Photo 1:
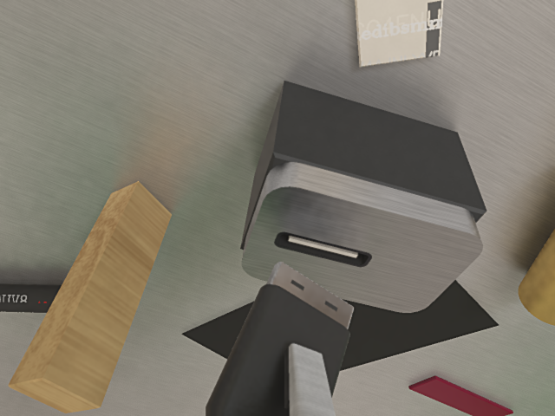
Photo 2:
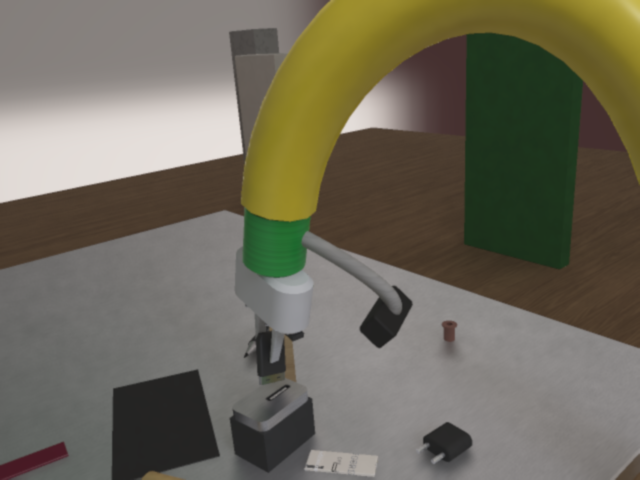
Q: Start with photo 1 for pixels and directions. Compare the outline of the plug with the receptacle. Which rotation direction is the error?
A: Clockwise

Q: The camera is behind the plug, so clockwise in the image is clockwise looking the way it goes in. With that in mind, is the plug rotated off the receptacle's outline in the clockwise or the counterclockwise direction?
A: It's rotated off in the clockwise direction.

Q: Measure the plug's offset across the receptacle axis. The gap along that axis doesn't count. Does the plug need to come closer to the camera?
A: Yes.

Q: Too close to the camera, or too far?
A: Too far.

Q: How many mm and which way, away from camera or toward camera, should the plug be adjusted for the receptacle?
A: 6.7 mm toward the camera.

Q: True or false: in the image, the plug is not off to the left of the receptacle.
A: False

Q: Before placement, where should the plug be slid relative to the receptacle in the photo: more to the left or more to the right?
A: It should be slid more to the right.

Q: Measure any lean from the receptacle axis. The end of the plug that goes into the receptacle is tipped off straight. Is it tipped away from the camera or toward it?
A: toward

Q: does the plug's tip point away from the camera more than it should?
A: no

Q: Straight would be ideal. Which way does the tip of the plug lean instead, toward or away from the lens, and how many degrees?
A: Toward the lens, 5°

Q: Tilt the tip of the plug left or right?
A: Left
